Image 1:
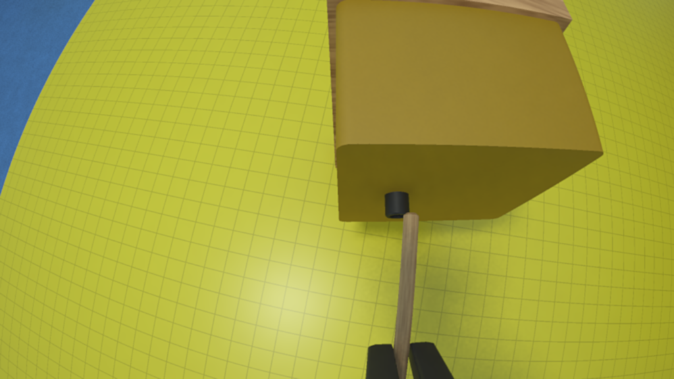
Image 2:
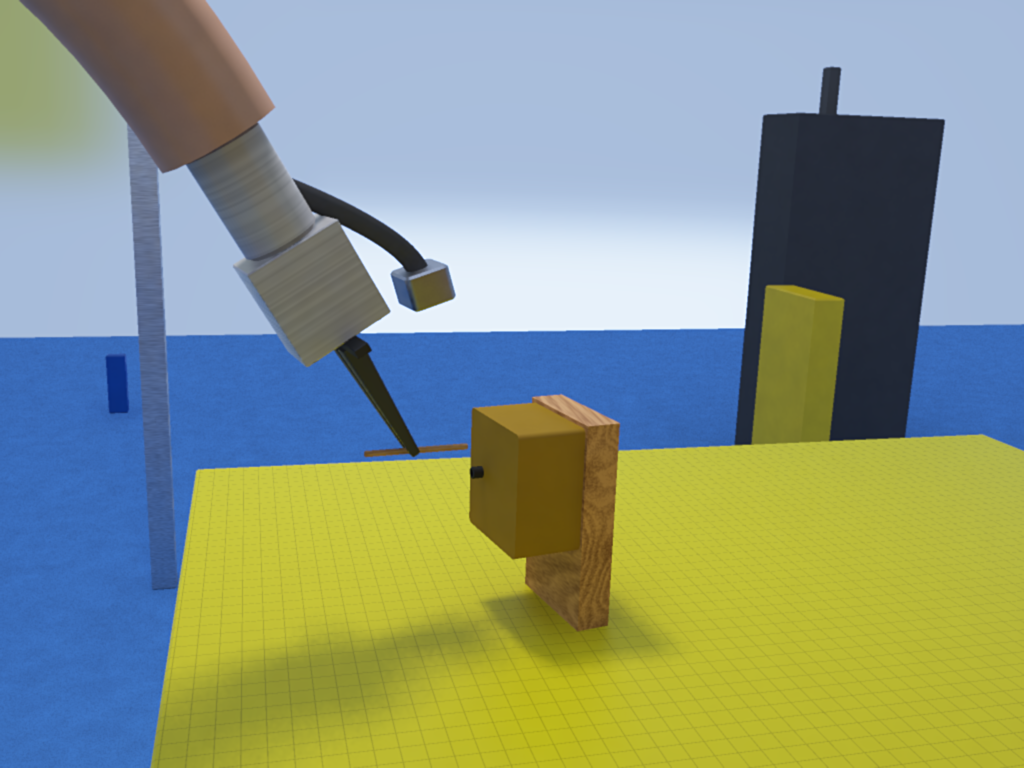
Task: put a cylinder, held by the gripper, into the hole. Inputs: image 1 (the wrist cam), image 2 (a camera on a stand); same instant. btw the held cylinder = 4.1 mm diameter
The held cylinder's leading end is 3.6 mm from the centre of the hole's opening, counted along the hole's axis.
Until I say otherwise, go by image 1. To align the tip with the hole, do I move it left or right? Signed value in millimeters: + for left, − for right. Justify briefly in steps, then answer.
Tip at (411,213), hole at (397,216)
Gap along the axis ≈ 3.6 mm
Pushed straight in, it lands at (410,200)
Its miss has a component of 13.7 px right
Scale that way ≈ 3.34 px/mm
Offset = 13.7 / 3.34 = 4.1 mm
Final answer: 4.1
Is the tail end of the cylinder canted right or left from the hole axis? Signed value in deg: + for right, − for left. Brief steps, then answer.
Tip at (411,213)
30 mm back along its center line: (403,326)
If it were straight, that would be at (414,326)
The difference has a component of 11.4 px left
At about 3.87 px/mm, that's 11.4 / 3.87 = 2.9 mm
Its tail end leans asin(2.9 / 30) = 6° that way, so its tip points right
Final answer: -6
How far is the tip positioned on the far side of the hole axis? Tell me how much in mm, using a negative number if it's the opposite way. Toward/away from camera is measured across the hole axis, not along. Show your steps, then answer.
Image 1: tip at (411,213), hole at (397,216)
Image 2: tip at (467,446), hole at (471,472)
Let g be the gap along the axis, d the offset away from image 1's camera, and s the offset to the right in image 1
s ≈ 4.1 mm
In image 1 it looks -0.6 mm out along the axis: 0.98 g + 0.22 d = -0.6
In image 2 it looks -17.5 mm across the axis (down is positive): 0.99 d + 0.16 s = -17.5
Solving: g = 3.5 mm, d = -18.3 mm
Final answer: -18.3
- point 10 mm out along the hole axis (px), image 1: (398,247)
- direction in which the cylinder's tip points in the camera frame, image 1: [0.10, -0.95, 0.29]
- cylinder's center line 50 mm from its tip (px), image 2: (392,451)
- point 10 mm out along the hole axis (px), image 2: (457,474)
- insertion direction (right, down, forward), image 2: [0.91, -0.07, 0.41]
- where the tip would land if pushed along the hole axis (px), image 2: (472,445)
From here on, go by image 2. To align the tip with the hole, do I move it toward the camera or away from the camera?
away
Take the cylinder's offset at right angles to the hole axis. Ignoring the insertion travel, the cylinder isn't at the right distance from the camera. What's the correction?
Move it farther from the camera.
